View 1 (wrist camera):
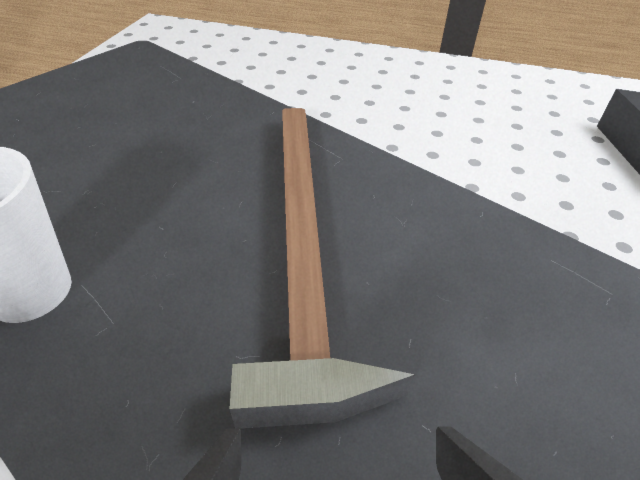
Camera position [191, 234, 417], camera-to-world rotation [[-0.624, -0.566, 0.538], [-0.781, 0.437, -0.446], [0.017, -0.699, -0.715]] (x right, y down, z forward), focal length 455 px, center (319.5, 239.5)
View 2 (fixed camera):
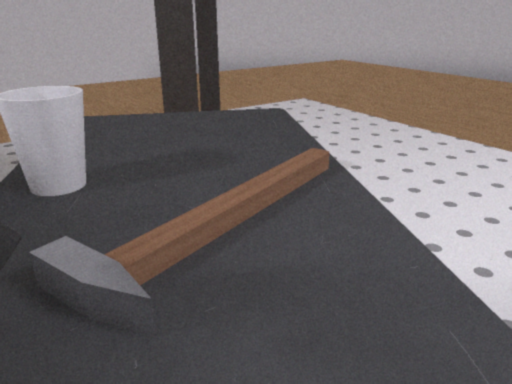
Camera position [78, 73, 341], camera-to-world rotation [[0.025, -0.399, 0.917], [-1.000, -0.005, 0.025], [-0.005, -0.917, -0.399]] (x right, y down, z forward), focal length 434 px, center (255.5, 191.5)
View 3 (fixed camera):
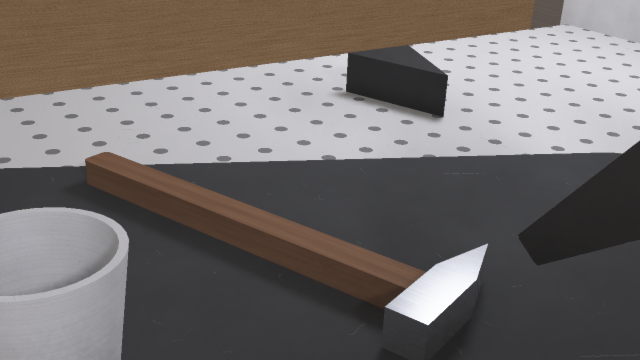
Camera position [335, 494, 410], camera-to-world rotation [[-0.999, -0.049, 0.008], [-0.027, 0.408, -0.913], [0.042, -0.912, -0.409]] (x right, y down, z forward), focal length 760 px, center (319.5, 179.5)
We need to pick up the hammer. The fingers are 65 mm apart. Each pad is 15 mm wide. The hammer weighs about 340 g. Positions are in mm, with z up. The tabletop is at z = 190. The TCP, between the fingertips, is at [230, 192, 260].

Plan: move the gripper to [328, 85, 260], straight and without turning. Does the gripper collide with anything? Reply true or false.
false

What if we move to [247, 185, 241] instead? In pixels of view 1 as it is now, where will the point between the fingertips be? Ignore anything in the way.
[322, 419]

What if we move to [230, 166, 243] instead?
[387, 421]

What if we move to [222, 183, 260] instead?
[376, 449]

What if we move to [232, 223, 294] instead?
[248, 469]
